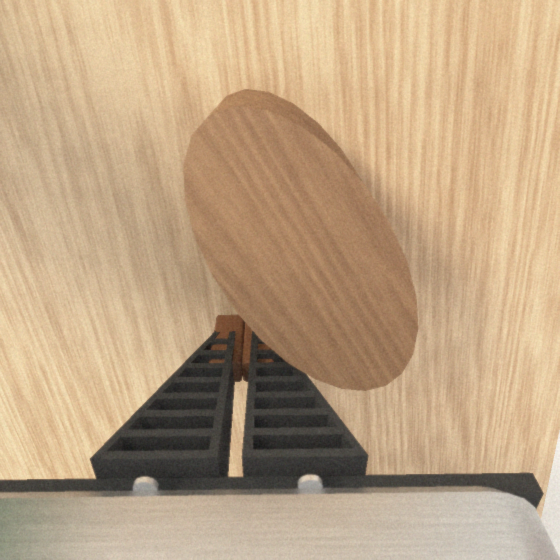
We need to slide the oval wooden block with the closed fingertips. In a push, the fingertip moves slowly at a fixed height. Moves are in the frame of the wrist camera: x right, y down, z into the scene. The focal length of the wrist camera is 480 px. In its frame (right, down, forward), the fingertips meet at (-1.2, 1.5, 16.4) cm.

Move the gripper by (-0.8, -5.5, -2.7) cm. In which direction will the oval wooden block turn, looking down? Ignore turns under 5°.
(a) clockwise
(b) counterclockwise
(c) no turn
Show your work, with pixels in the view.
The push goes from (245, 323) to (209, 138).
In the view, it goes mostly up.
The center of mass is at (304, 236). Projected to the push's height, it's at (301, 218).
The push's line passes left of the center of mass.
Pushing up, left of the center of mass, turns it clockwise.
Answer: a

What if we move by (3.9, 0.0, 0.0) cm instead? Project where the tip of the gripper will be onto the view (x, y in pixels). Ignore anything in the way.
(360, 323)

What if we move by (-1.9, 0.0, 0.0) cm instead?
(190, 323)
